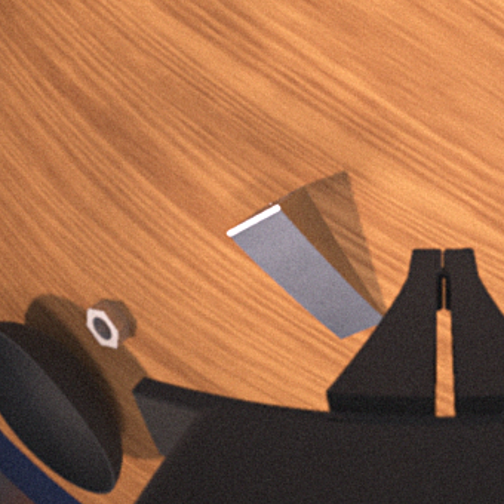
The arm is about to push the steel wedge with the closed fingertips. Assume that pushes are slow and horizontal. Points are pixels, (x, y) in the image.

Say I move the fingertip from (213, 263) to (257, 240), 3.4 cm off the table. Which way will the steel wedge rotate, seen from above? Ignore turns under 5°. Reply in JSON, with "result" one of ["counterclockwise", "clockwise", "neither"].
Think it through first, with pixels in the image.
In the image, it goes mostly right.
The center of mass is at (303, 256). Projected to the push's height, it's at (292, 269).
The push's line passes above the center of mass.
Pushing right, above the center of mass, turns it clockwise.
Answer: {"result": "clockwise"}
